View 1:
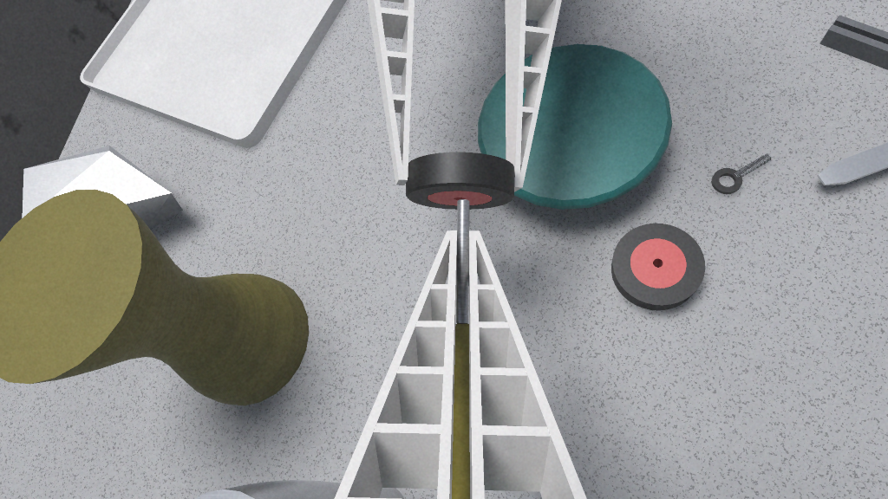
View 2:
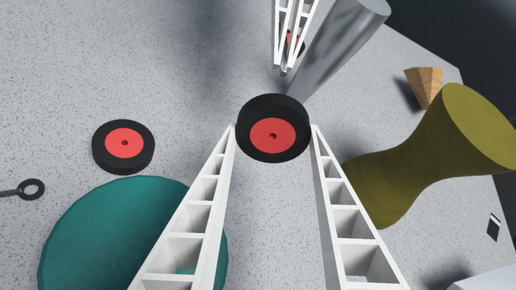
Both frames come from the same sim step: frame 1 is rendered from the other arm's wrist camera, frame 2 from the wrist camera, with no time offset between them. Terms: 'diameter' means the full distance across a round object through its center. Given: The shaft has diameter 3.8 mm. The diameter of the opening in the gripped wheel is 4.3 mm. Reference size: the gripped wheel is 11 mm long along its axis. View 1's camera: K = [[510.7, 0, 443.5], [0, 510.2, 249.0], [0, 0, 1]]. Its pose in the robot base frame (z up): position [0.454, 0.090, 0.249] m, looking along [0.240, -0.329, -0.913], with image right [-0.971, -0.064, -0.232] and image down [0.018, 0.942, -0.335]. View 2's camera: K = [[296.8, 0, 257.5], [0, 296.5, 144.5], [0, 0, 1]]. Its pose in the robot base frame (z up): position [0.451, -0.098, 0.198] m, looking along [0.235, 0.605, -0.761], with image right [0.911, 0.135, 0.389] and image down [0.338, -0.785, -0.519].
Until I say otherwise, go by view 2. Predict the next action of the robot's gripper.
Move the gripped wheel 5.5 mm right and 25.9 mm to the near side. Then push it straight on.
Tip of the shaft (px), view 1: (463, 200)
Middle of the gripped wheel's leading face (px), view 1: (459, 198)
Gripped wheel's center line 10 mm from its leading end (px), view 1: (460, 172)
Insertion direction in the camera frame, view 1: [-0.01, 0.99, -0.13]
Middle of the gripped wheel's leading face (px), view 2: (273, 123)
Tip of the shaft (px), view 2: (283, 74)
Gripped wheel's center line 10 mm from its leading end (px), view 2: (272, 135)
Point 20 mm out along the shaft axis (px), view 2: (284, 95)
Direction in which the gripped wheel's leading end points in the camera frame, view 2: [0.06, -0.66, 0.75]
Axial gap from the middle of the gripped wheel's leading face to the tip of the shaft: 6.7 mm
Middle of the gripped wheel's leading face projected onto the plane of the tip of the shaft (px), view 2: (273, 116)
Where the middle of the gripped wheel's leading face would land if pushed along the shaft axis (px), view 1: (459, 217)

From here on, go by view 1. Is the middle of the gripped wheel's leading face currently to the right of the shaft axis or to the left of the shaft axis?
Left

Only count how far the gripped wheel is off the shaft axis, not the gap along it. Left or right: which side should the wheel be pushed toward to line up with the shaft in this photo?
right
